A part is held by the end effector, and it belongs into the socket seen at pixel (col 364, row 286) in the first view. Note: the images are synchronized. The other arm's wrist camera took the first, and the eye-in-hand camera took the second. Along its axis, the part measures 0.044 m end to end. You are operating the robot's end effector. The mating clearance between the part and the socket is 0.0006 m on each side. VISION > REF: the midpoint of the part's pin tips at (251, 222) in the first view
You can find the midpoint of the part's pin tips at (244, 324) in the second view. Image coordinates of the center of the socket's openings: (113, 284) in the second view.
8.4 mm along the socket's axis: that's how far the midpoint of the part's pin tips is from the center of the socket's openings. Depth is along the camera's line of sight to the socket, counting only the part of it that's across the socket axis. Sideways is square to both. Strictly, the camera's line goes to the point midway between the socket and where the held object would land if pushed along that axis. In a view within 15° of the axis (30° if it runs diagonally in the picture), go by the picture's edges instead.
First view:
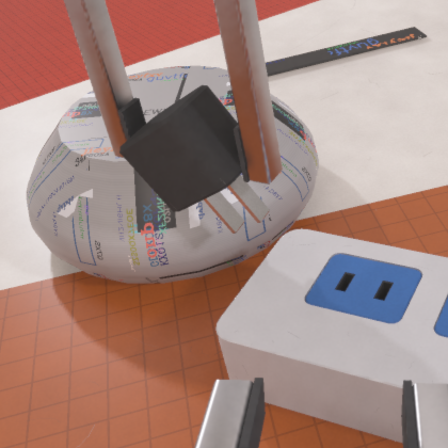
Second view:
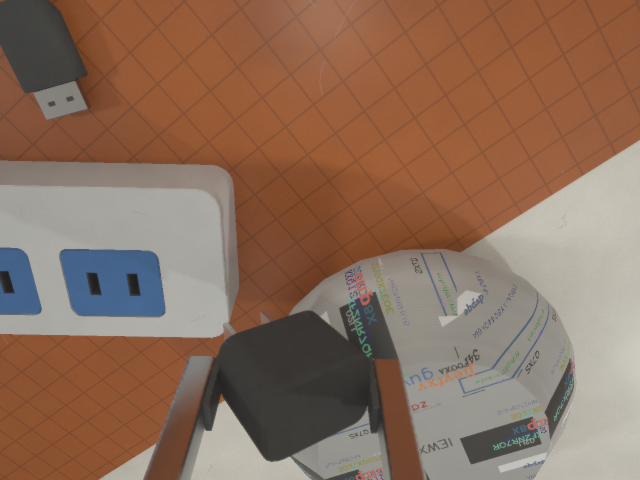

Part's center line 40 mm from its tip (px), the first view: (169, 126)
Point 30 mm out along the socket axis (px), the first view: (357, 207)
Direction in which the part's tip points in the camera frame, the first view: [0.57, 0.74, 0.35]
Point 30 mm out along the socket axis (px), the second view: (70, 342)
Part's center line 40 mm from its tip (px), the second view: (312, 399)
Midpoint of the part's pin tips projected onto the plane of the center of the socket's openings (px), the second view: (247, 309)
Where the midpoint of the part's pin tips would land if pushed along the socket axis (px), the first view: (255, 242)

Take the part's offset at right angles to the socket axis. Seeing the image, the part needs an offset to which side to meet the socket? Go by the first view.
The right

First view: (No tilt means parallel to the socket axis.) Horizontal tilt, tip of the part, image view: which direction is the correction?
Left

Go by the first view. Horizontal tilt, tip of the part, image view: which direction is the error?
Right

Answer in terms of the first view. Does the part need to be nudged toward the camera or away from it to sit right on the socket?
Toward it

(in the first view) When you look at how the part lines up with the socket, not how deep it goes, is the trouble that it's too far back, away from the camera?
Yes

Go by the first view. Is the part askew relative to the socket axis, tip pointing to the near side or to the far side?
Near side

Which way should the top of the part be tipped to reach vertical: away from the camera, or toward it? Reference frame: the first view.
toward

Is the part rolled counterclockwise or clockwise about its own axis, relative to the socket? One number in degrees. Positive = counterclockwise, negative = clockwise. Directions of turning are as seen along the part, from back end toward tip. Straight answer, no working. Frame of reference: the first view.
0
